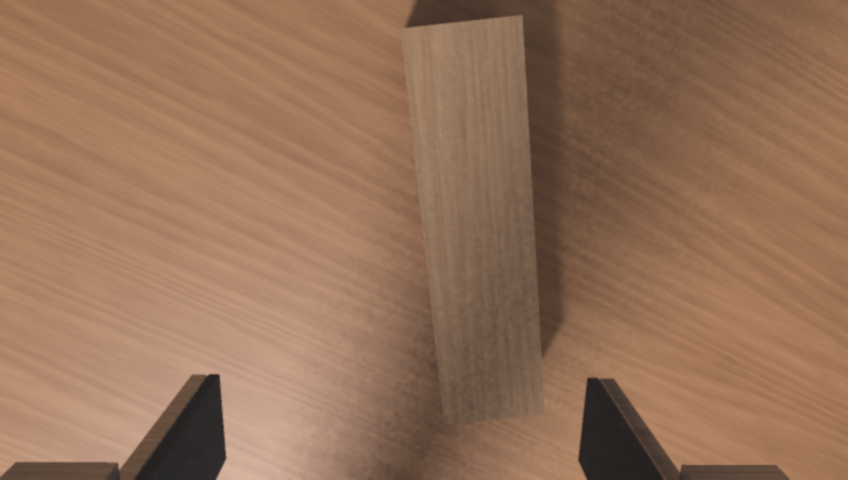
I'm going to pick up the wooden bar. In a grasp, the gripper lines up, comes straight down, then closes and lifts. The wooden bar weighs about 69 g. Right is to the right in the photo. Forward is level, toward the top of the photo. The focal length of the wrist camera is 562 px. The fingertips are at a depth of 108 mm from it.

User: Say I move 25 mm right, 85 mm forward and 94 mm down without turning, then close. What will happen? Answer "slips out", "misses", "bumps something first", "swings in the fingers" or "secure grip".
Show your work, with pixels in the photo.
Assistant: Open fingertips: (375, 9) and (593, 15)
Their height above the table: 10 mm
Way in: clear.
The fingers overlap it by 14 mm from their tips.
Width at the pads: 35 mm
Once gripped, the pads press on it head-on.
Weight: about 69 g
Center of mass: (475, 230), 66 mm horizontally from the middle of where it's gripped
The pads can hold that.
Answer: secure grip
